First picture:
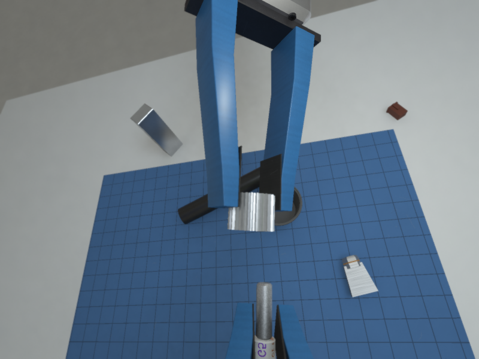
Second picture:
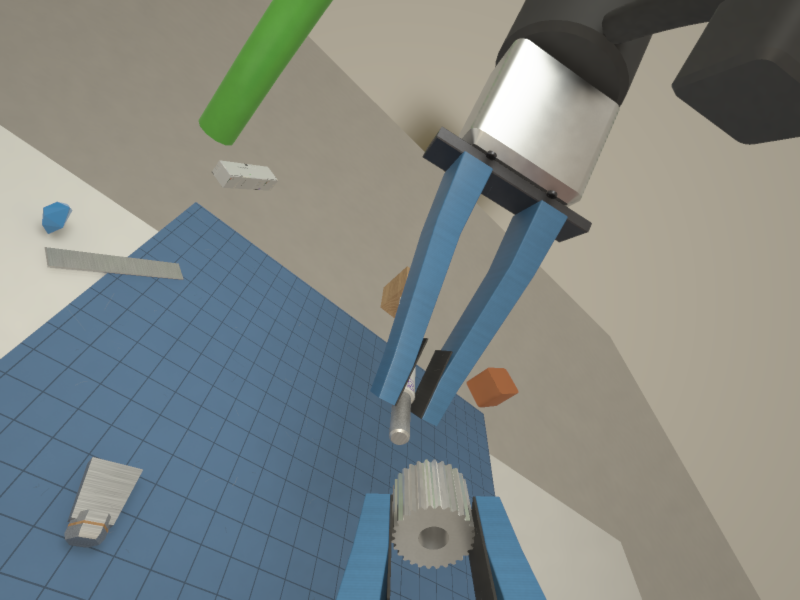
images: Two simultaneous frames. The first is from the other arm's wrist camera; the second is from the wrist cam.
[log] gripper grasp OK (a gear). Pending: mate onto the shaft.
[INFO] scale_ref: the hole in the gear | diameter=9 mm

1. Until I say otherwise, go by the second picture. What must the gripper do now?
Tilt the gear's tail end 2 degrees left and 5 degrees away from the camera, pivoting on its leading end. Move the gear 11.4 mm left and 3.5 mm away from the camera. Then slide it straight on.
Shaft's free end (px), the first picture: (264, 283)
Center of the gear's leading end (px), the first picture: (250, 230)
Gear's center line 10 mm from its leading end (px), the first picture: (251, 211)
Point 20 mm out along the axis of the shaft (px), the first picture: (264, 244)
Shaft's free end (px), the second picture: (399, 438)
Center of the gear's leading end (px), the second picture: (429, 489)
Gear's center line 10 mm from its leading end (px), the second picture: (431, 514)
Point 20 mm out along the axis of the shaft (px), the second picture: (396, 479)
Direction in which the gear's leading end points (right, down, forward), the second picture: [0.00, -0.34, 0.94]
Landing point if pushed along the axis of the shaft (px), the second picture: (428, 432)
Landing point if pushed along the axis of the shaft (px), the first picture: (249, 284)
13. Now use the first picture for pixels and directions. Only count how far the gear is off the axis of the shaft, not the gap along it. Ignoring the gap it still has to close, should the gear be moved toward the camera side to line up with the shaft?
No
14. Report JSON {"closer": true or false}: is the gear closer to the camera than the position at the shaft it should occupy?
{"closer": true}
